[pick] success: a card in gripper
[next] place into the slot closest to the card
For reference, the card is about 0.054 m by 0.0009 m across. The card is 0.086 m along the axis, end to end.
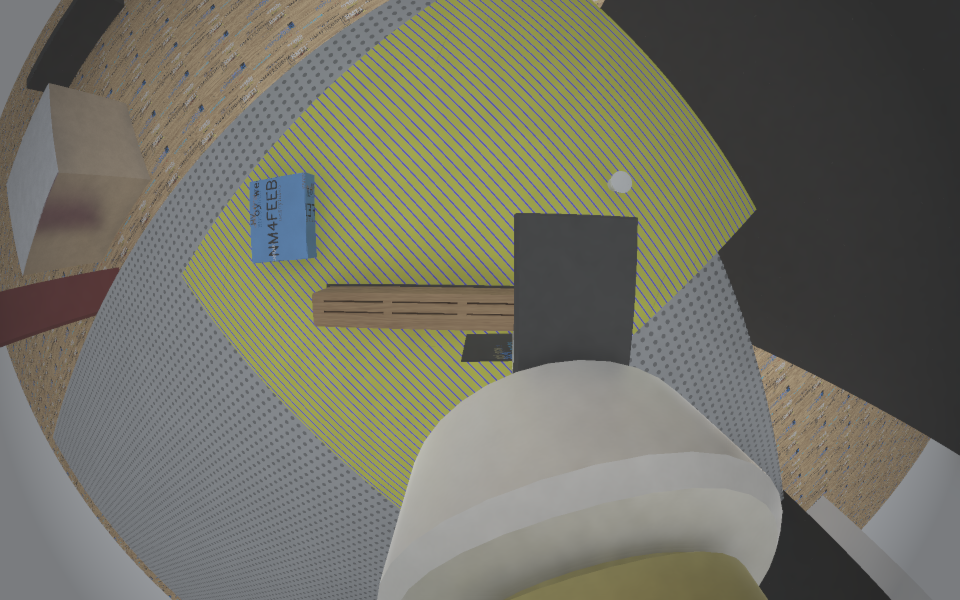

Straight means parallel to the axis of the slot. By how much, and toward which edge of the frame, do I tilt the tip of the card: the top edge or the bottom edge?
8° toward the top edge
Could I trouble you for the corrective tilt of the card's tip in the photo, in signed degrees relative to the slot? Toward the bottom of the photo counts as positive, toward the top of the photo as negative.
-8°
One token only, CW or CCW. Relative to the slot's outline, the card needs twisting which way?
CW
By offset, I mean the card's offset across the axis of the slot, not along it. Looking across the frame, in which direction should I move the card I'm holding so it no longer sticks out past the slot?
To the left.
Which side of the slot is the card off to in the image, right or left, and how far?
Right, 1 mm
